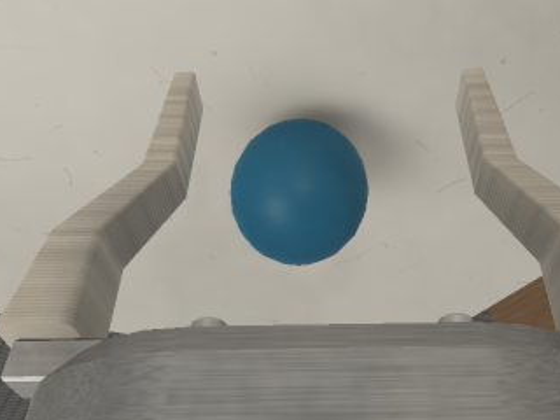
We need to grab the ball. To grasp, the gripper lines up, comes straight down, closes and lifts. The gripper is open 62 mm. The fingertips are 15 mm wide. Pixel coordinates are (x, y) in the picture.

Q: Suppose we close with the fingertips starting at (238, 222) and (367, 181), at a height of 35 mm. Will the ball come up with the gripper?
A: Yes
